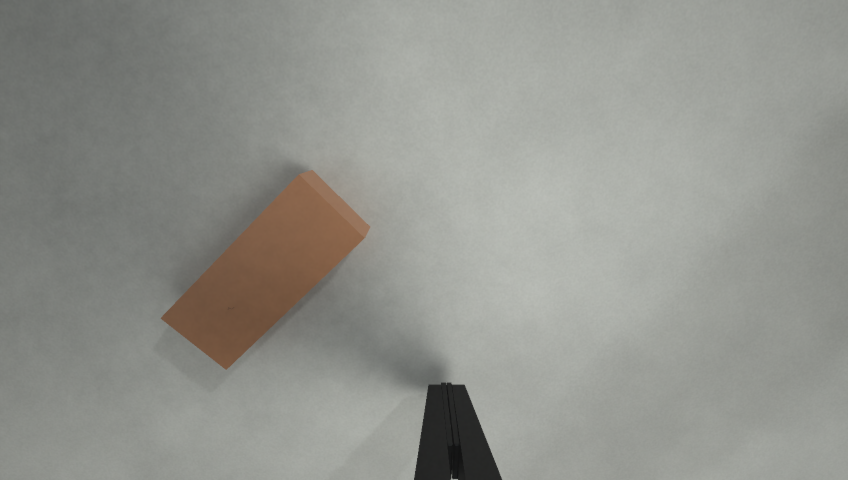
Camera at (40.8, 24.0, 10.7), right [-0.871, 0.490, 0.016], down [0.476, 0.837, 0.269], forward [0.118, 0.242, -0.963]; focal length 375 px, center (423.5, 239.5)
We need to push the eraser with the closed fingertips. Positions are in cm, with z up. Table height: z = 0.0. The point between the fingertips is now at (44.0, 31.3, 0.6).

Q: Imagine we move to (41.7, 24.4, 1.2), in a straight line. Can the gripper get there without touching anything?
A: Yes.

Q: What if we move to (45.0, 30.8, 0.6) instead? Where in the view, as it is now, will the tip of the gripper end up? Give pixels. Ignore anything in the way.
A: (409, 398)

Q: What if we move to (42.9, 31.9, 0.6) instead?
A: (483, 394)

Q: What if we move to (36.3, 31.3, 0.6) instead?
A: (676, 284)

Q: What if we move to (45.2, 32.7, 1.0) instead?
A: (432, 453)

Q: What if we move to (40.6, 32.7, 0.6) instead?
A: (559, 384)

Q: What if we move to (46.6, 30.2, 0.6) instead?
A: (355, 405)
